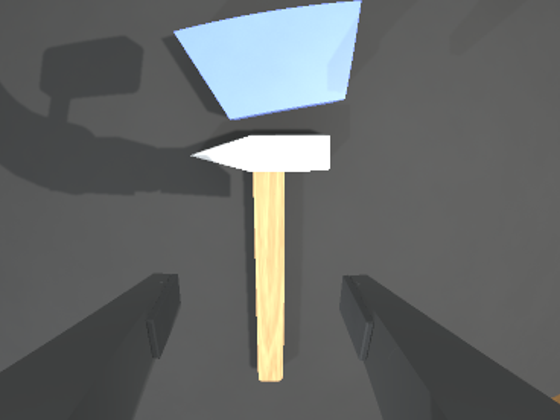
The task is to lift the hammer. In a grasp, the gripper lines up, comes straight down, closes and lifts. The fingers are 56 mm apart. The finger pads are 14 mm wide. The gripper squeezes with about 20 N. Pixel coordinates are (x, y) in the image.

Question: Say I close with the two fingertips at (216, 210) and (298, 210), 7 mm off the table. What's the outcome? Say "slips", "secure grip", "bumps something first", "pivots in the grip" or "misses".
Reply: secure grip
